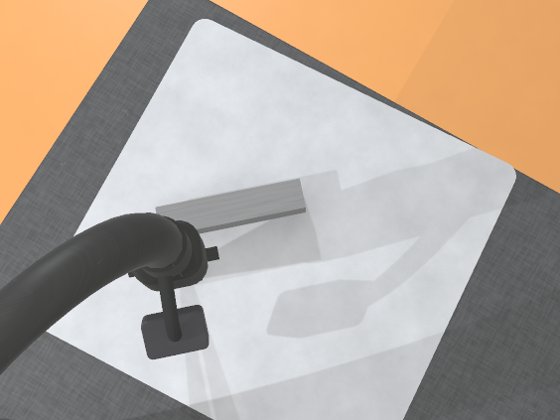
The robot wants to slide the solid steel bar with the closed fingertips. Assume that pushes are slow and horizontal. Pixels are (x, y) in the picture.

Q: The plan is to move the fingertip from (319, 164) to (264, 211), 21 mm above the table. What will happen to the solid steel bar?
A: It slides, and turns clockwise by about 15° (seen from above).
